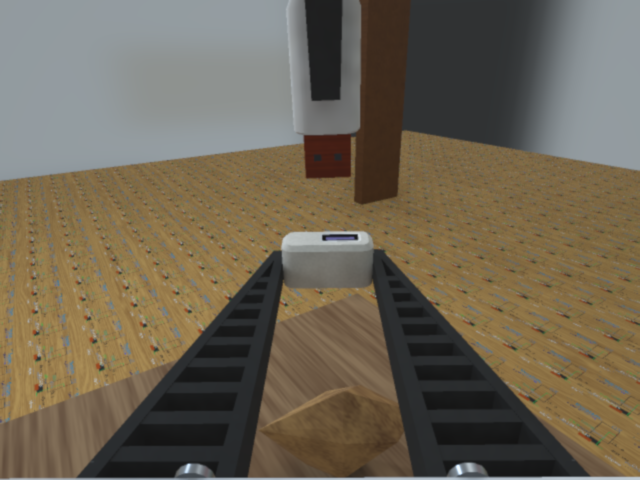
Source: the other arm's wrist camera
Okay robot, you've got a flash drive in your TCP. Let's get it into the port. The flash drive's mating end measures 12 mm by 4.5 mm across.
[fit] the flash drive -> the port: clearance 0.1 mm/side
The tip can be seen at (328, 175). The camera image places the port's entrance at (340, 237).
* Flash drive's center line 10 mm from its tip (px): (327, 138)
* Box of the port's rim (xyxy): [322, 234, 358, 240]
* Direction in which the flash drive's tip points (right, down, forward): [0.04, 0.88, 0.48]
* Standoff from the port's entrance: 0.0282 m
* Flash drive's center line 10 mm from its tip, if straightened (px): (327, 138)
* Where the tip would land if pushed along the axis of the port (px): (329, 264)
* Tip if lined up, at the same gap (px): (340, 156)
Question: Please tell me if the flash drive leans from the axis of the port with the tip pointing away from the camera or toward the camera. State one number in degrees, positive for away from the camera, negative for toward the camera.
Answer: +1
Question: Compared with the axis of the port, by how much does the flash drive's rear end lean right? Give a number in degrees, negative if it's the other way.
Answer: -1
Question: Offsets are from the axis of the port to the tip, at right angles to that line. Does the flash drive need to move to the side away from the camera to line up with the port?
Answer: Yes
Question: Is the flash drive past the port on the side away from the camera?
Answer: No
